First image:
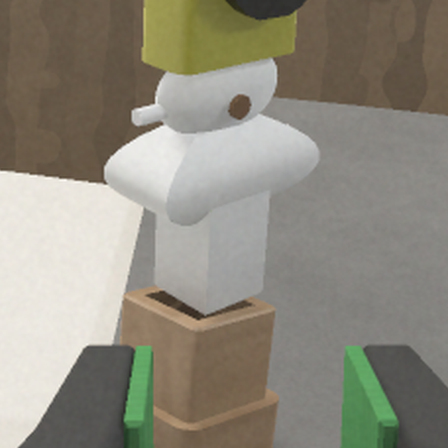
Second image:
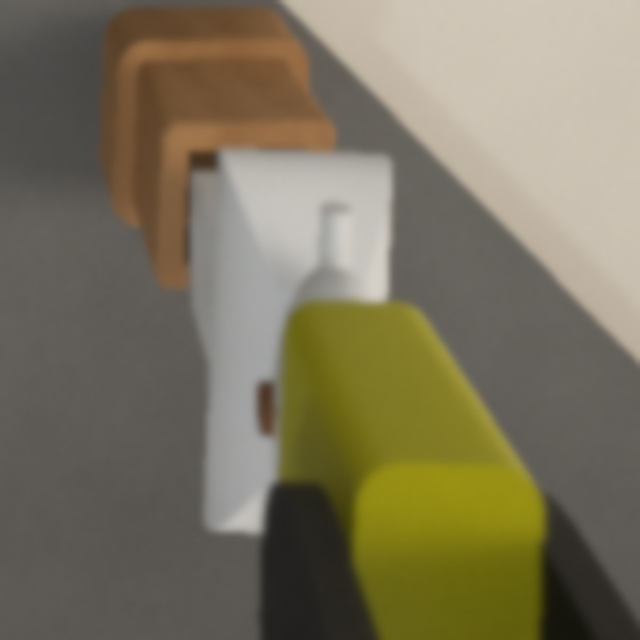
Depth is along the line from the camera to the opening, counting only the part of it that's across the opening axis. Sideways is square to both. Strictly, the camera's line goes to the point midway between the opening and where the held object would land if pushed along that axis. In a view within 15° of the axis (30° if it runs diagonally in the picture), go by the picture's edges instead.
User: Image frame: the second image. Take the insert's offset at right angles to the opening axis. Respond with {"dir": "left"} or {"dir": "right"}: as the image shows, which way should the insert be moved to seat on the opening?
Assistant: {"dir": "right"}

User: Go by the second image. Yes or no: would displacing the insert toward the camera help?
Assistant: Yes

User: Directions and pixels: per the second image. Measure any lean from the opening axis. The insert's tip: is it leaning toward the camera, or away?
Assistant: away

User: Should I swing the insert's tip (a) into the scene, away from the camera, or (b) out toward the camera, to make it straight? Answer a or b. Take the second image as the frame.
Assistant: b
